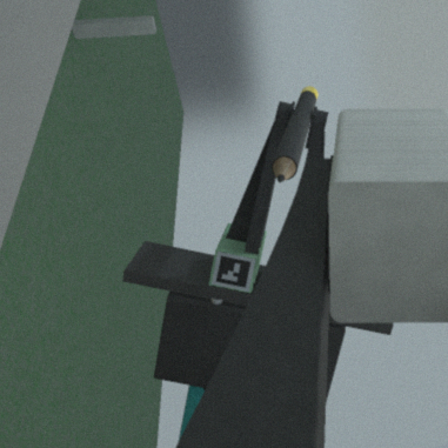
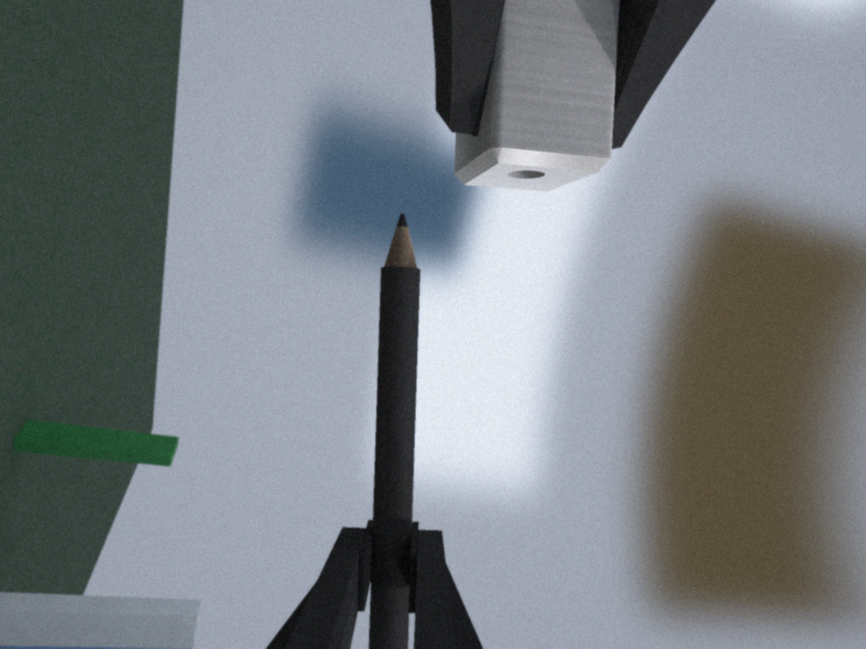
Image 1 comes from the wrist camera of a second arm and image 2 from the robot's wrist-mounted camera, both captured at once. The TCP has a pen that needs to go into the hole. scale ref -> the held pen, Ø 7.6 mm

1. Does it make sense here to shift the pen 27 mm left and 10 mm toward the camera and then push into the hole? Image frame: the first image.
Not yet. That move goes the wrong way. Swing the pen's tail end 3° toward the camera, pivoting on its leading end. Shift the pen 27 mm right and 10 mm toward the camera. Then slide it straight in.
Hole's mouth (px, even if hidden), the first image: (385, 175)
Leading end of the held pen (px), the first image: (279, 181)
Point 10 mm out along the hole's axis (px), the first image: (383, 159)
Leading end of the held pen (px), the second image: (402, 213)
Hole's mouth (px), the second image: (526, 174)
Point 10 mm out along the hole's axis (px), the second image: (523, 221)
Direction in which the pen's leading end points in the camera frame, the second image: [0.03, -1.00, -0.01]
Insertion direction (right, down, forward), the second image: [0.03, -1.00, -0.06]
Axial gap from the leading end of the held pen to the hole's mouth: 11 mm
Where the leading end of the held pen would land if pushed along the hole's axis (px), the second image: (404, 155)
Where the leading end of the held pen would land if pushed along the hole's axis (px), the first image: (273, 200)
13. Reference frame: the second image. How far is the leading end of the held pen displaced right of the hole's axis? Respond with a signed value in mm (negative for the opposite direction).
-25
